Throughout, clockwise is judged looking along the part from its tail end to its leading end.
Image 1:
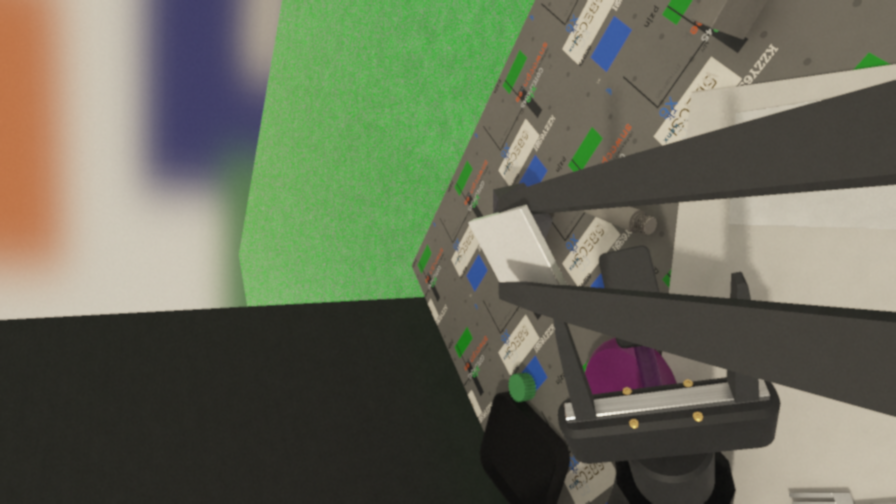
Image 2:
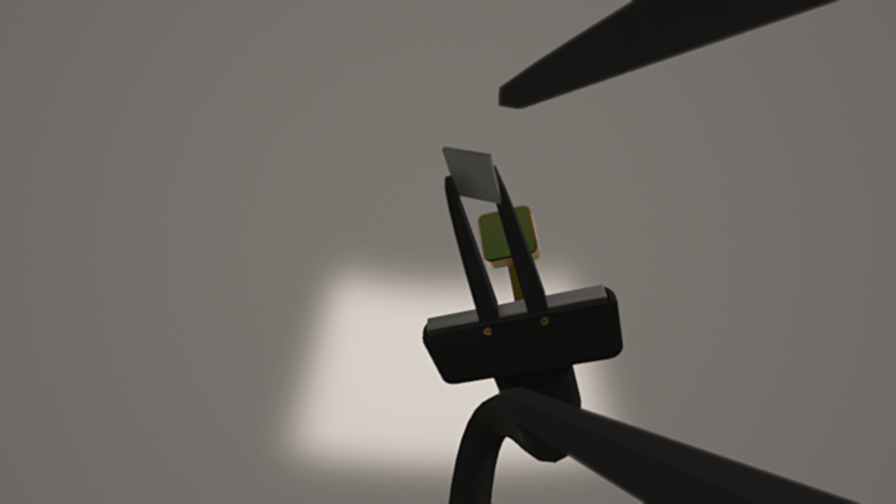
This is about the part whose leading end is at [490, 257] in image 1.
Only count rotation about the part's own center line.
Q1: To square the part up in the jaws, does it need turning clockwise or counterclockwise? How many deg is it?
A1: 29° clockwise
